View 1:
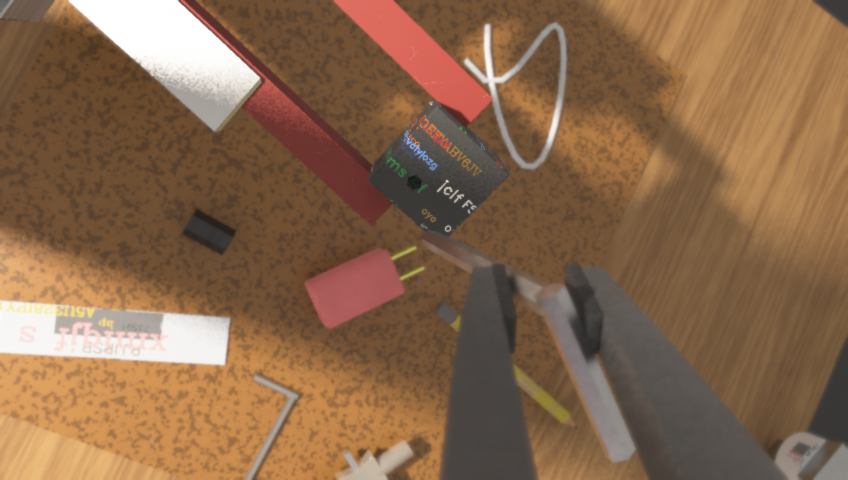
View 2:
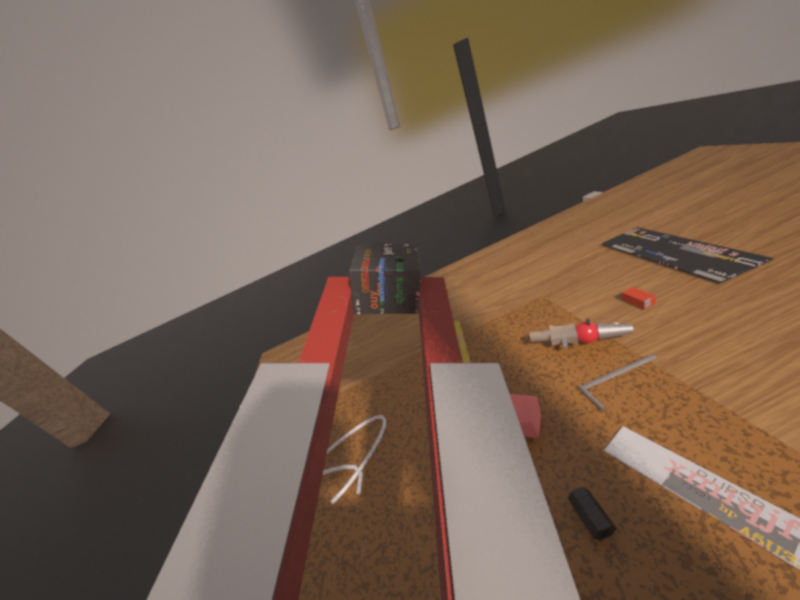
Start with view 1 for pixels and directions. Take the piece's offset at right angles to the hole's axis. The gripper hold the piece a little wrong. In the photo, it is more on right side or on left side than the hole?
Right side

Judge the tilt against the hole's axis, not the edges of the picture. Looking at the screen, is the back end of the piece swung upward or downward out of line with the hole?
upward

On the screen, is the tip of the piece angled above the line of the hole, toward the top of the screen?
No

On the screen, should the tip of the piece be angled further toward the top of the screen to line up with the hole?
Yes

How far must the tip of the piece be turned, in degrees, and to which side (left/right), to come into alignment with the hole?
12.7 degrees, right

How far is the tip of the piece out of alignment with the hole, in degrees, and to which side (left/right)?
12.7 degrees, left

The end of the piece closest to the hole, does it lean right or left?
It leans left.

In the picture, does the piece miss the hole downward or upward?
It misses downward in the picture.

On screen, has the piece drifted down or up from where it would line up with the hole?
Down

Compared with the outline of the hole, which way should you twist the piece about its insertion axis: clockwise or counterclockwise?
Twist it counterclockwise.
